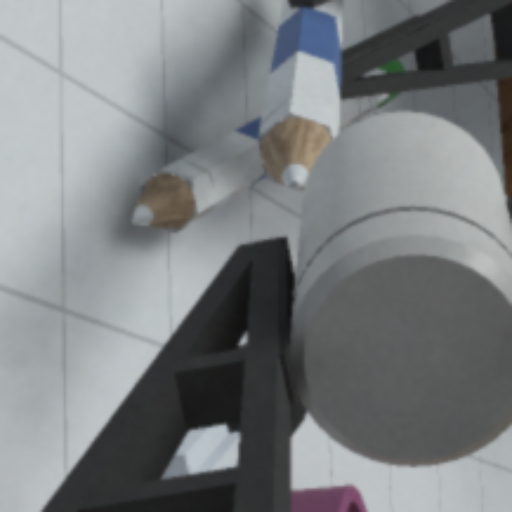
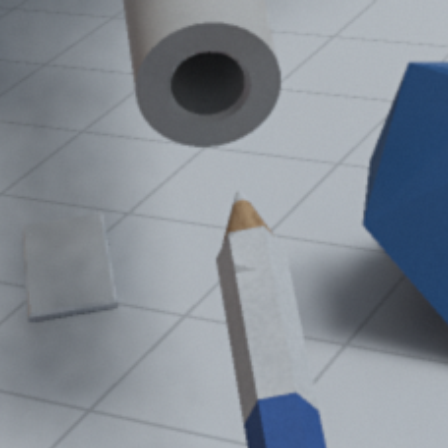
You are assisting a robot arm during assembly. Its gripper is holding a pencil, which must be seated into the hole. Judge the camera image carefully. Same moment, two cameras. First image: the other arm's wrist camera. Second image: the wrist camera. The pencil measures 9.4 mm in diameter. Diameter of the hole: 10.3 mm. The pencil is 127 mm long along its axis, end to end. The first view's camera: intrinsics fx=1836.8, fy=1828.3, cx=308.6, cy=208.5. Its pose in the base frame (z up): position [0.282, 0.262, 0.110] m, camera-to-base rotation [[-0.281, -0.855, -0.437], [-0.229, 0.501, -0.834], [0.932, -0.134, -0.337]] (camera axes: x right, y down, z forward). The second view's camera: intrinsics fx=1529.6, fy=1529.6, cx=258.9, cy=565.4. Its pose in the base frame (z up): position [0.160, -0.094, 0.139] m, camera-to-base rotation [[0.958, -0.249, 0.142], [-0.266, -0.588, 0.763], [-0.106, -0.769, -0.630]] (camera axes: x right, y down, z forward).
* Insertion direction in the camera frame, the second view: [-0.13, -0.80, 0.59]

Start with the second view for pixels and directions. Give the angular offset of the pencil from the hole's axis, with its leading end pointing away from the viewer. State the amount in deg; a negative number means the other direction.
0

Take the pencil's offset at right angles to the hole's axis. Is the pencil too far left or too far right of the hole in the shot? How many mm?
Right, 1.5 mm

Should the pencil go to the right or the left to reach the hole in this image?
The left
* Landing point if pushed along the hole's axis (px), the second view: (230, 149)
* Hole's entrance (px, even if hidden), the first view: (402, 209)
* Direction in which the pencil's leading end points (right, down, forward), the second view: [-0.13, -0.80, 0.59]
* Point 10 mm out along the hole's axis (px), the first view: (400, 179)
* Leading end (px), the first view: (294, 185)
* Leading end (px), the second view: (239, 193)
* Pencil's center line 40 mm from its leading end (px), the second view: (278, 404)
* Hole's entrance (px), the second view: (208, 87)

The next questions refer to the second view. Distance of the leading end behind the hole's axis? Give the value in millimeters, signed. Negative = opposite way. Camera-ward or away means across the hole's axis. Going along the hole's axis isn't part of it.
11.0
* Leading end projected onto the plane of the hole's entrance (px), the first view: (291, 213)
